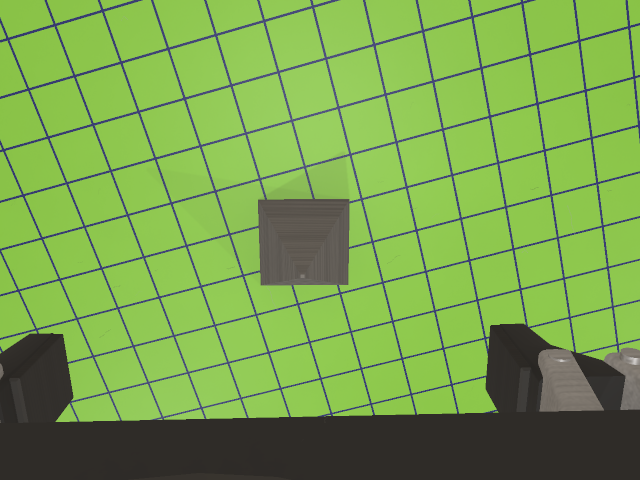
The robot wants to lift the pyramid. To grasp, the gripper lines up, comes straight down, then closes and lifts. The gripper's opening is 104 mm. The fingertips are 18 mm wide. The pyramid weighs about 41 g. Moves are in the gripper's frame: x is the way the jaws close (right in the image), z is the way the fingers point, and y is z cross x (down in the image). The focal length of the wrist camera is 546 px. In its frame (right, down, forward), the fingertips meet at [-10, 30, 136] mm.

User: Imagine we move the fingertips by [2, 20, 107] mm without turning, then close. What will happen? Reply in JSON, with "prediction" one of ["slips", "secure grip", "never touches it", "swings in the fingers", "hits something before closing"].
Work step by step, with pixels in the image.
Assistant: Open fingertips: [182, 285] and [414, 280]
Their height above the table: 62 mm
Way in: clear.
Between the pads: nothing. They close 9 mm short of it.
Answer: {"prediction": "never touches it"}
